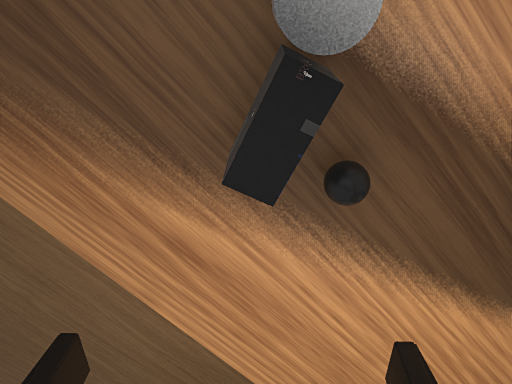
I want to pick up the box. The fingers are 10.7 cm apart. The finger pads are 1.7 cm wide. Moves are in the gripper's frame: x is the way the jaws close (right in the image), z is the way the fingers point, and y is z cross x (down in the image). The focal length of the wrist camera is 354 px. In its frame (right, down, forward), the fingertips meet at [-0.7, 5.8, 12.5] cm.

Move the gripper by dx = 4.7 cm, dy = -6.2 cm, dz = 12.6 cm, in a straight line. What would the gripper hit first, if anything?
Nothing
